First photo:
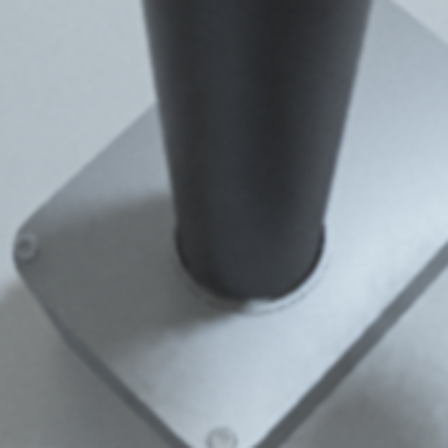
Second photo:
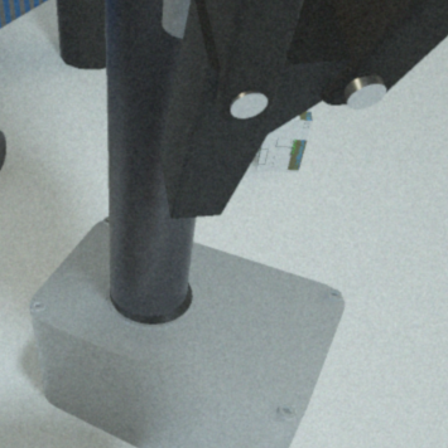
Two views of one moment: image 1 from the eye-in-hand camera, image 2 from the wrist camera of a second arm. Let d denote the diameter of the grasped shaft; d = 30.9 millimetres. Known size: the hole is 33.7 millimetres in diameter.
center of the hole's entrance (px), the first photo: (250, 232)
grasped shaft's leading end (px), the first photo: (249, 232)
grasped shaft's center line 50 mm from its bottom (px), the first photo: (252, 139)
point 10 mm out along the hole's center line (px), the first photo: (250, 217)
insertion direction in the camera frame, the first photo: [-0.05, 0.43, 0.90]
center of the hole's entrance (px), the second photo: (150, 293)
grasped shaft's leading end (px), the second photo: (148, 287)
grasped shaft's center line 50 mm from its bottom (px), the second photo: (153, 186)
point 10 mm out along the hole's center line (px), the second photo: (151, 275)
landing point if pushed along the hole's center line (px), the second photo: (147, 293)
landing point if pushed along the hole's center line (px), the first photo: (249, 238)
